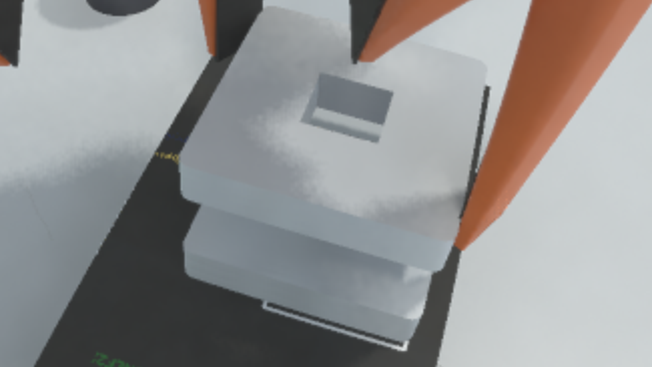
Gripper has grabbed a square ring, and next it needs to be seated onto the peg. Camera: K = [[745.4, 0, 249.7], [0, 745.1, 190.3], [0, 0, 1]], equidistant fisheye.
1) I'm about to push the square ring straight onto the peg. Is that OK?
Yes. It's lined up and straight, so guide it straight on.
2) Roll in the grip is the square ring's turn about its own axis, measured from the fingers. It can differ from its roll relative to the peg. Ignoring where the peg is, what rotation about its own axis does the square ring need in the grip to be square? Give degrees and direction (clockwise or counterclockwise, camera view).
28° clockwise
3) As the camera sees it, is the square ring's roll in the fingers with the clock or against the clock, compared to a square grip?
against the clock
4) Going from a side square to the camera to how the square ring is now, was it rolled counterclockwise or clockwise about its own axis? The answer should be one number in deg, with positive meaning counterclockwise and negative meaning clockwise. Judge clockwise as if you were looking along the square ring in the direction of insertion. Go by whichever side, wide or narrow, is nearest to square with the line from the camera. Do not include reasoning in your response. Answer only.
-7
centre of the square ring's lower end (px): (341, 141)
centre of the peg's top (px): (340, 150)
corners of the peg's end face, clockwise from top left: (323, 128), (367, 140), (356, 172), (311, 159)
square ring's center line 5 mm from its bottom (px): (345, 121)
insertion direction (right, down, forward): [-0.04, 0.63, 0.77]
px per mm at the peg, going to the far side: 4.1
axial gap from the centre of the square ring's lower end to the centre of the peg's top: 2 mm
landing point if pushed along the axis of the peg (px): (340, 149)
